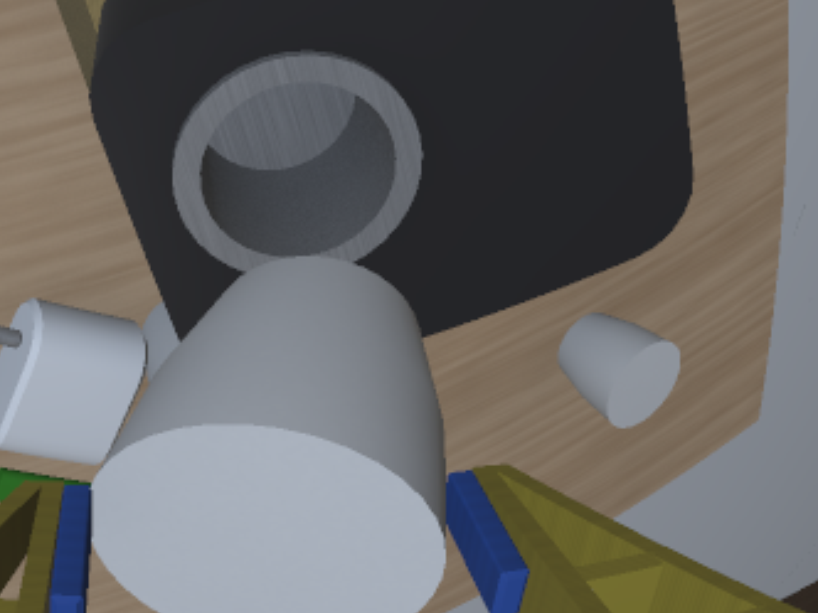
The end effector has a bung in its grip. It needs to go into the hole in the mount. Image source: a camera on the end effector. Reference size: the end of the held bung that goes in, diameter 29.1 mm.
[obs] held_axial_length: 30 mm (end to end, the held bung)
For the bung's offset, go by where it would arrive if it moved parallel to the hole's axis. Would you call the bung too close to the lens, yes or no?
Yes
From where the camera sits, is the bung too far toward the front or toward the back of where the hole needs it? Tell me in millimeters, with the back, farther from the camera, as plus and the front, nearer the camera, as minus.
-2.3 mm
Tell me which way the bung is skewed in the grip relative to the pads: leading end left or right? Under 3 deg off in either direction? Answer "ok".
right
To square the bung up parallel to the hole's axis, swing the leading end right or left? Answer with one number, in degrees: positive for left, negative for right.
+17
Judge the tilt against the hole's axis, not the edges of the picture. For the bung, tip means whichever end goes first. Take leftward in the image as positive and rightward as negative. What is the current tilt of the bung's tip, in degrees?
-17°
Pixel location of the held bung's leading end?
(315, 342)
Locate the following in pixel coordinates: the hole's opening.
(299, 173)
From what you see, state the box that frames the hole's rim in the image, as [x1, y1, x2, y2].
[200, 82, 395, 257]
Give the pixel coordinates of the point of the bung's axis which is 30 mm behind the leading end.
(261, 548)
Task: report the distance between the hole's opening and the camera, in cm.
14.6 cm
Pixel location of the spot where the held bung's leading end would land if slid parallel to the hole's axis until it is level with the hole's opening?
(269, 168)
